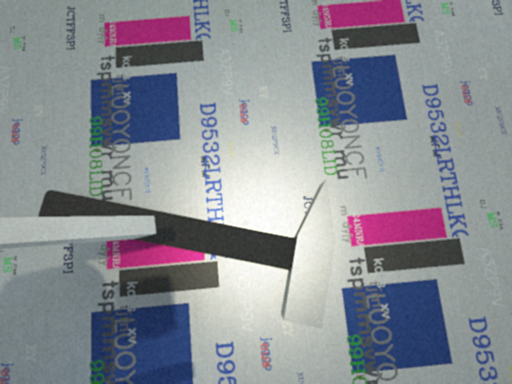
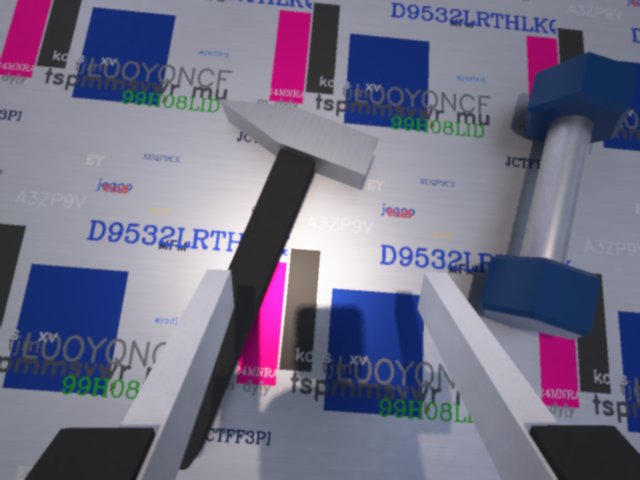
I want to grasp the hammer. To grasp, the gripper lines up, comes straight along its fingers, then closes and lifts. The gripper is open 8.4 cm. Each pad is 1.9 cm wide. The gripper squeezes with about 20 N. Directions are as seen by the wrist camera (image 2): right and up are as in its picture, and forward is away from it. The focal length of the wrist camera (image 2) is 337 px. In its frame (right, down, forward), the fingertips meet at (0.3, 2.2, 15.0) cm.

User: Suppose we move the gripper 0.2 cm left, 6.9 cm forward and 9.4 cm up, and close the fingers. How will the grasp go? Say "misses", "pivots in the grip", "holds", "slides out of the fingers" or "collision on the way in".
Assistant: collision on the way in
